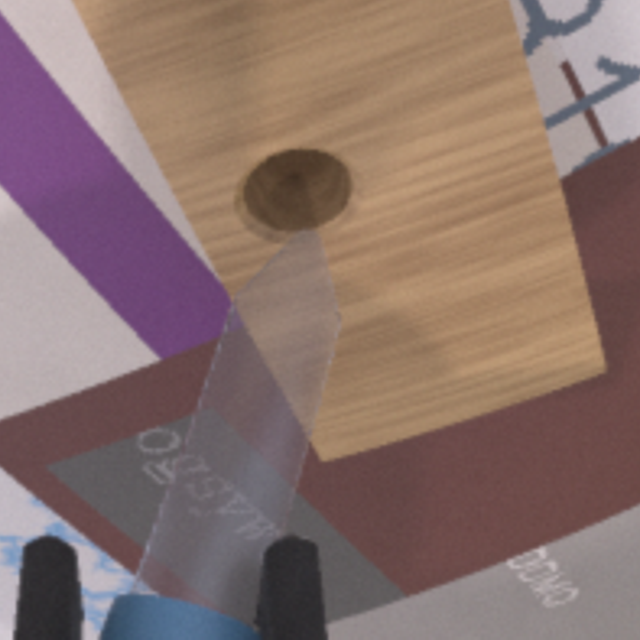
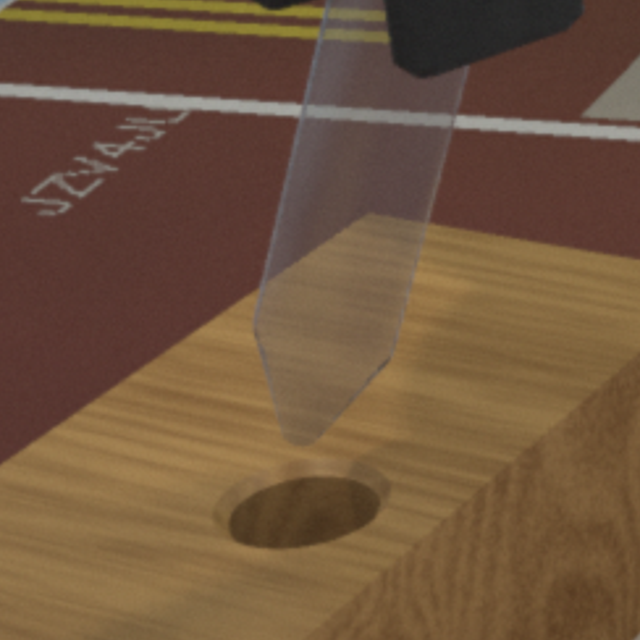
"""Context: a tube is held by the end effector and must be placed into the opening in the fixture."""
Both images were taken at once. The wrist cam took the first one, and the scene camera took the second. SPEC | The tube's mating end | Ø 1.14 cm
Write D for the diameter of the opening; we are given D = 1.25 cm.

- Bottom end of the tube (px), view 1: (309, 237)
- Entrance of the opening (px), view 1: (299, 197)
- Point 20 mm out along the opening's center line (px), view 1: (317, 324)
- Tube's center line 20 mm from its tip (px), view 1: (263, 391)
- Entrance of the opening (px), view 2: (302, 502)
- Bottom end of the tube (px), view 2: (299, 435)
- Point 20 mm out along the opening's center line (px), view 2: (264, 285)
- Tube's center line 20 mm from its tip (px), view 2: (348, 235)
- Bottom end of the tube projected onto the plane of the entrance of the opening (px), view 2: (309, 494)
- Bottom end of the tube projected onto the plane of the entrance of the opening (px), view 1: (304, 204)
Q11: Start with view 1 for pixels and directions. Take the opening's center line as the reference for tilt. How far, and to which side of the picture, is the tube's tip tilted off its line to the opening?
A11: 19° to the right
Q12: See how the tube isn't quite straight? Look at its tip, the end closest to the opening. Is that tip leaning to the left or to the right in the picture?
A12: Right
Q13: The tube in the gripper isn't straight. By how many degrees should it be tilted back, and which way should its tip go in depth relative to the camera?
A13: 9°, tip away from the camera
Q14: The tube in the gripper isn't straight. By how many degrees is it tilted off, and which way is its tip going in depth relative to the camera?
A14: 9°, tip toward the camera
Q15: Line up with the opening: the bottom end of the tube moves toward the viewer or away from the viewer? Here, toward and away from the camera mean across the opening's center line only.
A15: Toward
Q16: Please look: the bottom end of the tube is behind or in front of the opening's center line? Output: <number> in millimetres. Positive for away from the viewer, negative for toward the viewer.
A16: 1.2
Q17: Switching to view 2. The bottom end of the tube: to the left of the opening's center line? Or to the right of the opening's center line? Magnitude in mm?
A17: 0.7 mm right
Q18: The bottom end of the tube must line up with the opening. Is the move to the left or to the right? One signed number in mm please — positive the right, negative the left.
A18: -0.7
